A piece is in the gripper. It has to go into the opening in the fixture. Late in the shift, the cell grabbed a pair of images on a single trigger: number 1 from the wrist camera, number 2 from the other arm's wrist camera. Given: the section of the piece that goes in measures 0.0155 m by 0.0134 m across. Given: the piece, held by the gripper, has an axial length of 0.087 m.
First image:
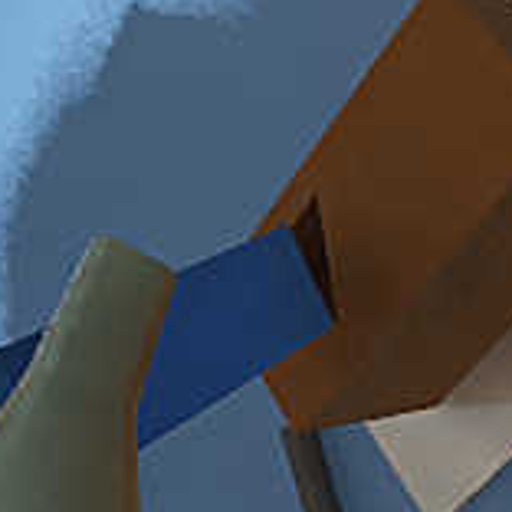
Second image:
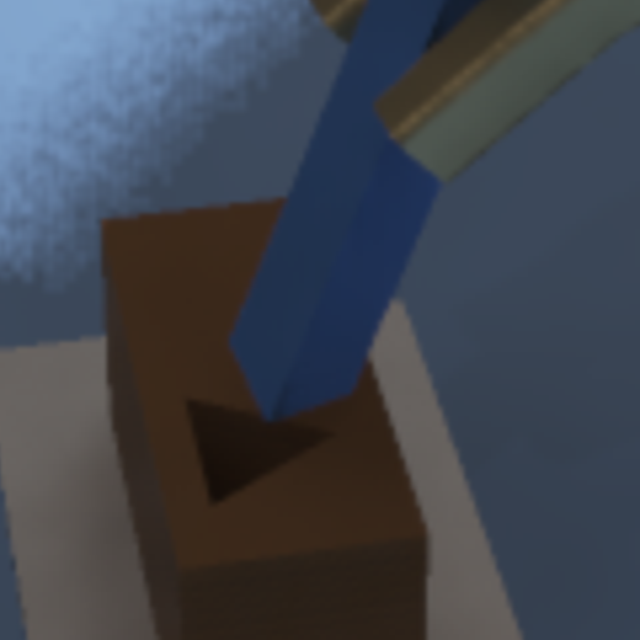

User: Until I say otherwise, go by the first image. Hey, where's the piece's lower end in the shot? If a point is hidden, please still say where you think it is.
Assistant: (285, 285)
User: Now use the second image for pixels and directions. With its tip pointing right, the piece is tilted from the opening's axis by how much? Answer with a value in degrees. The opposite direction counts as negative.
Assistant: -20
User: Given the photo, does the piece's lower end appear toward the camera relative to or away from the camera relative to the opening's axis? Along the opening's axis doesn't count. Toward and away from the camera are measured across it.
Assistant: Away
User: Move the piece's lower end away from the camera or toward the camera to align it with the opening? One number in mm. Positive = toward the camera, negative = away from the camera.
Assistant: 2.2
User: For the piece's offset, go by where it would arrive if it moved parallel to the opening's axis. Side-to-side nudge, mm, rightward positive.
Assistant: -4.5 mm
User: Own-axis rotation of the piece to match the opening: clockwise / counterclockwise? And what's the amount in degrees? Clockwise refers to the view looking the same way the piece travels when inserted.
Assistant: Clockwise, 6 degrees
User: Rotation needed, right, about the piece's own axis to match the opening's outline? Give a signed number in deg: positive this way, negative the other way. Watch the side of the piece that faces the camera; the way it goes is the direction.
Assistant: -6
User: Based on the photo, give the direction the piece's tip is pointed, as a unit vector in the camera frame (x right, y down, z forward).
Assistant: [-0.34, 0.85, 0.41]
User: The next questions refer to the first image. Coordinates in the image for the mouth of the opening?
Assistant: (301, 264)
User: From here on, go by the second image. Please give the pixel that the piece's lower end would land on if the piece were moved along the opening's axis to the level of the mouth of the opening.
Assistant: (282, 431)
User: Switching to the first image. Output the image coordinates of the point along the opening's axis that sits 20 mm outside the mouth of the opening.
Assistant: (192, 268)
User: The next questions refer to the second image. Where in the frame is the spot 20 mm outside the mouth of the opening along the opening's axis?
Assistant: (242, 310)
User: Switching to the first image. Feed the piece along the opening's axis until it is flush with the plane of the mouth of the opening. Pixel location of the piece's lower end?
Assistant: (322, 283)
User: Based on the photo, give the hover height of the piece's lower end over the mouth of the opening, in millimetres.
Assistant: 7.0 mm
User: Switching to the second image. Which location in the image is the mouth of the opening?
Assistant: (244, 444)
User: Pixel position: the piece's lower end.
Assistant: (282, 385)
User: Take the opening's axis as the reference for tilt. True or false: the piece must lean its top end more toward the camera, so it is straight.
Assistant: True
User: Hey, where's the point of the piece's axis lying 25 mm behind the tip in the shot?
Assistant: (357, 206)
